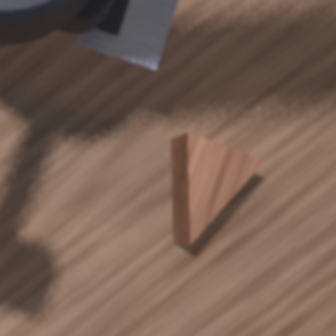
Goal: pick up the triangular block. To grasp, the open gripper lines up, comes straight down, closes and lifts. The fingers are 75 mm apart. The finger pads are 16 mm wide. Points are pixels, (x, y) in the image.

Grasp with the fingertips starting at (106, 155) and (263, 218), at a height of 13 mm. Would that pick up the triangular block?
Yes.
